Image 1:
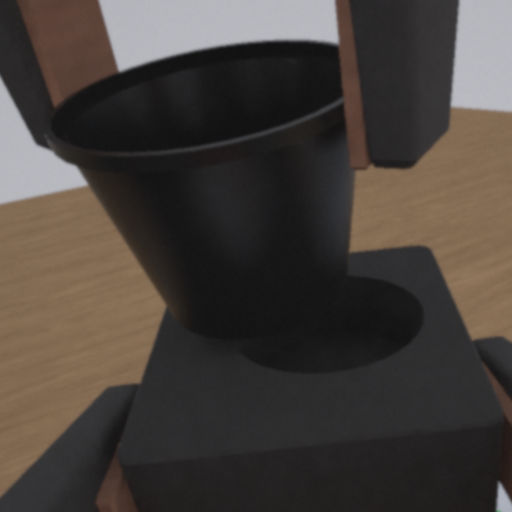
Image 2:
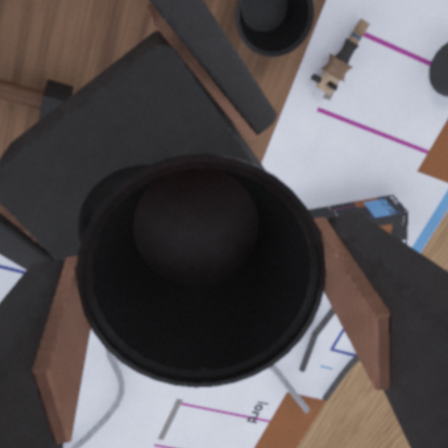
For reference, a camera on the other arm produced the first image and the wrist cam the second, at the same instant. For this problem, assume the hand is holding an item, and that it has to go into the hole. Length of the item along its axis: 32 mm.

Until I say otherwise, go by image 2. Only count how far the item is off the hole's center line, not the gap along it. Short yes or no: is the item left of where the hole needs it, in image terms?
No
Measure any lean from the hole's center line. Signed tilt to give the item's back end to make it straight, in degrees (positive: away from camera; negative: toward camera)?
+7°
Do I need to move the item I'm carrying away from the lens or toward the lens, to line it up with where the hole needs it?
I need to move it away from the lens.
